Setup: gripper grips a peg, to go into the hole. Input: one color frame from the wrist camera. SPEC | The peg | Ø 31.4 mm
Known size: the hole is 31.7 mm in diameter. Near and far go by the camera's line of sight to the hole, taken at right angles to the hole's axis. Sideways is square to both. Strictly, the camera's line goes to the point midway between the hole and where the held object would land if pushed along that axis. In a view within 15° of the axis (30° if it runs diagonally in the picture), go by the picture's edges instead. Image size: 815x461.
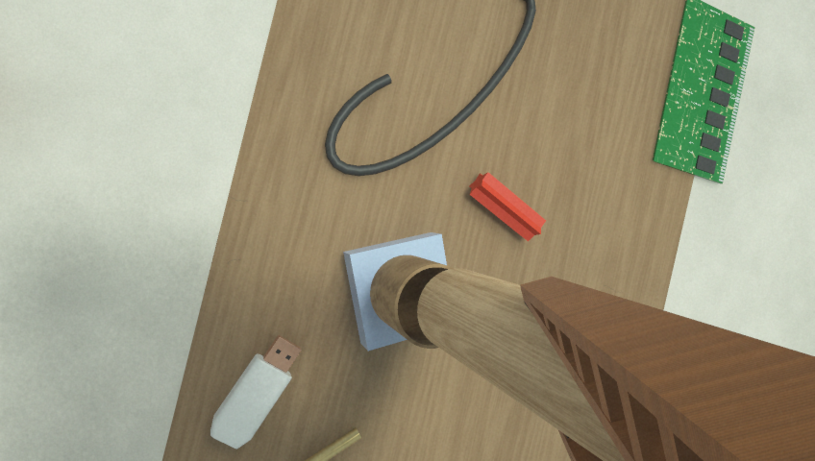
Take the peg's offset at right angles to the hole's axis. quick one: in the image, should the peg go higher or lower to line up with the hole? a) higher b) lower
b

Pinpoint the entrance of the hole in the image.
(435, 306)

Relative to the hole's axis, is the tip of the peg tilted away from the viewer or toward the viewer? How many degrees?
0 degrees

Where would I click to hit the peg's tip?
(453, 307)

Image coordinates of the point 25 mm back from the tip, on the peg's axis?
(484, 322)

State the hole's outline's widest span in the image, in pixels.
79

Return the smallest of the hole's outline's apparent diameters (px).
71

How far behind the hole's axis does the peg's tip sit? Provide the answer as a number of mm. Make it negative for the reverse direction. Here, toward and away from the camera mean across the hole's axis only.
+3

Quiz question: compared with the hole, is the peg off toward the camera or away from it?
Away from it

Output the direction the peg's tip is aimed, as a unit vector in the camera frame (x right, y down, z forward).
[-0.34, -0.06, 0.94]

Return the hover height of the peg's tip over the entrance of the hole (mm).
9

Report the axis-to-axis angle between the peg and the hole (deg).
0
